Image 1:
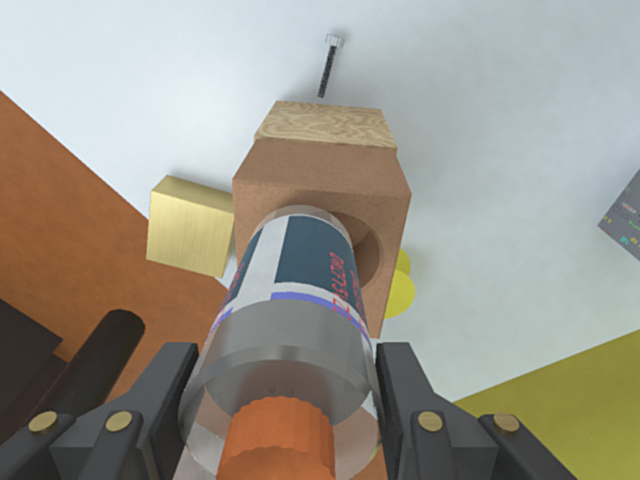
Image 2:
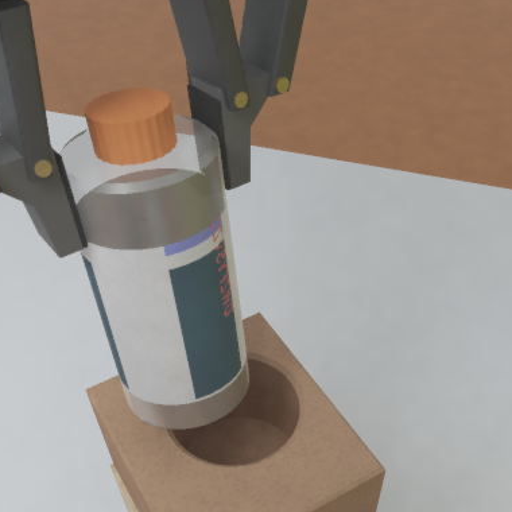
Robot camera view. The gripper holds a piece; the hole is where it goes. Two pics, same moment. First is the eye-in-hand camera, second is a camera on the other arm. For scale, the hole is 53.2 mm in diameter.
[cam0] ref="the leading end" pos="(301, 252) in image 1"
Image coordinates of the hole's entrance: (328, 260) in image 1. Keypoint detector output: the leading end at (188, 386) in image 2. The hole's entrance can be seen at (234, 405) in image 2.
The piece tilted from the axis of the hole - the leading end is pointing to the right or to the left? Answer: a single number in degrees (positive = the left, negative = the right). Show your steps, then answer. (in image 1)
Leading end at (301, 252)
50 mm back along its center line: (294, 312)
If it were straight, that would be at (290, 329)
The difference has a component of 3.6 px to the right
At about 2.8 px/mm, that's 3.6 / 2.8 = 1.3 mm
Its back end leans asin(1.3 / 50) = 1° that way, so its leading end points to the left
Answer: +1
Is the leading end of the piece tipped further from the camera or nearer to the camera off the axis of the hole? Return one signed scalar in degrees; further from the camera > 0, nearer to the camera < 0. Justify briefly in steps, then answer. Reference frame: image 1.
Leading end at (301, 252)
50 mm back along its center line: (294, 312)
If it were straight, that would be at (290, 329)
The difference has a component of 15.8 px nearer to the camera
At about 2.04 px/mm, that's 15.8 / 2.04 = 7.7 mm
Its back end leans asin(7.7 / 50) = 9° that way, so its leading end points further from the camera
Answer: +9
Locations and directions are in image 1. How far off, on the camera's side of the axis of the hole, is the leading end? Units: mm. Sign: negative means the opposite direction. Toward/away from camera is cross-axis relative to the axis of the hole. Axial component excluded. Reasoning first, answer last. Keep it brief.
Image 1: leading end at (301, 252), hole at (328, 260)
Image 2: leading end at (188, 386), hole at (234, 405)
Let g be the gap along the axis, d the offset away from image 1's camera, and s the offset to the right in image 1
s ≈ -13.9 mm
In image 1 it looks -3.5 mm out along the axis: 0.58 g + 0.82 d + 0.05 s = -3.5
In image 2 it looks 9.3 mm out along the axis: 0.58 g - 0.74 d + 0.33 s = 9.3
Solving: g = 10.3 mm, d = -10.7 mm
Answer: +10.7
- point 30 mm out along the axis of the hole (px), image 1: (327, 299)
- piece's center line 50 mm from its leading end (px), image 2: (166, 283)
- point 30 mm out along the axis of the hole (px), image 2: (229, 358)
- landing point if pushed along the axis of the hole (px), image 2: (191, 401)
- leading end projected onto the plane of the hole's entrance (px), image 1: (302, 240)
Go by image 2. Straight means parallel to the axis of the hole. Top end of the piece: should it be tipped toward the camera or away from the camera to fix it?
toward
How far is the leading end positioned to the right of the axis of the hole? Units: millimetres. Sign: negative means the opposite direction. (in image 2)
-16.8
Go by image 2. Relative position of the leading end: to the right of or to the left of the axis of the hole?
left
